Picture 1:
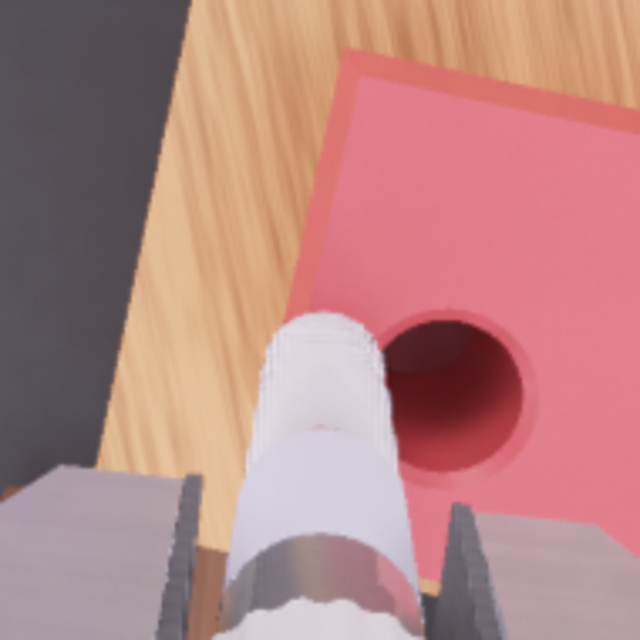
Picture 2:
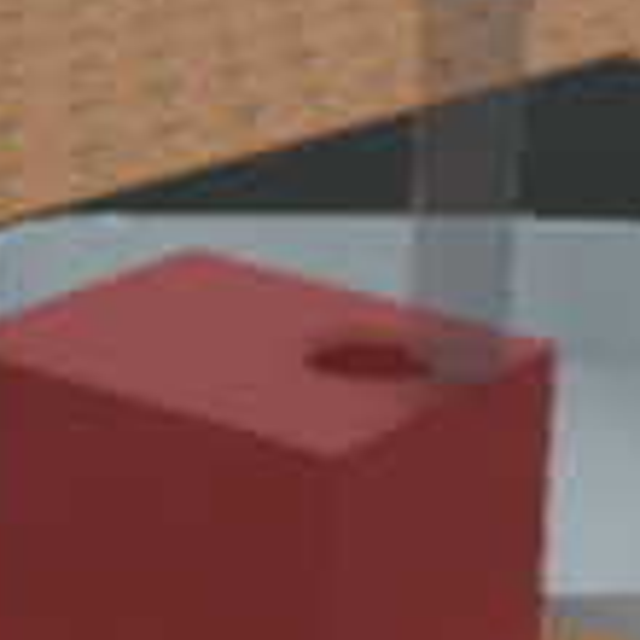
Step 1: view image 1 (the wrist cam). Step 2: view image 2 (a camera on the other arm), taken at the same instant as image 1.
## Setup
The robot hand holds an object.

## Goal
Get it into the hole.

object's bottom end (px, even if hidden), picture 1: x=323, y=369
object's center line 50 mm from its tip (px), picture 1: x=321, y=548
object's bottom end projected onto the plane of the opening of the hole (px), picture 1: x=323, y=364
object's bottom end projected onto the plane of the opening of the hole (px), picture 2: x=456, y=380
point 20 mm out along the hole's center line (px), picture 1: x=468, y=466
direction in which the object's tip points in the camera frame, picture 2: [-0.10, 0.86, 0.51]
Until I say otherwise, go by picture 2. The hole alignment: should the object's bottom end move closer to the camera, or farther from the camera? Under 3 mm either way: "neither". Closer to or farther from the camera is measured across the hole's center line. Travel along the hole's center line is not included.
farther
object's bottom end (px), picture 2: x=456, y=365
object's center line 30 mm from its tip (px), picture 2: x=469, y=98
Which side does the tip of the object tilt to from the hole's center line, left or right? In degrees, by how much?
left, 1 deg
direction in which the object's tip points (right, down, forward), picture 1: [0.04, -0.12, 0.99]
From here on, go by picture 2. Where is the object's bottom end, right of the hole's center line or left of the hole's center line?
right
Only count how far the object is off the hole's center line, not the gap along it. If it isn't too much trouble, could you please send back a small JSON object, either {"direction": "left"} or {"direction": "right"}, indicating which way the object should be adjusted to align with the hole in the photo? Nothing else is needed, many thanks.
{"direction": "left"}
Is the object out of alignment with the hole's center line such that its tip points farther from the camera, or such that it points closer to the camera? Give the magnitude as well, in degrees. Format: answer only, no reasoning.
farther, 2 deg
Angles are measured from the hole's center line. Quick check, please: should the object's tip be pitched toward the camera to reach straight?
Yes
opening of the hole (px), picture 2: x=373, y=354
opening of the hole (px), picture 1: x=445, y=400
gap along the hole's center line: 1.8 mm
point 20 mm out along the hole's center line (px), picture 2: x=376, y=181
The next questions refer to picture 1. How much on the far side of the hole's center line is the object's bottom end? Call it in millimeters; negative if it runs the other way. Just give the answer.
-5.7
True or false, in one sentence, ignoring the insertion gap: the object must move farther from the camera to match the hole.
True, it must move farther from the camera.
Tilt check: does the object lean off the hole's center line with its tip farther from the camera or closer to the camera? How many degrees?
farther, 2 deg
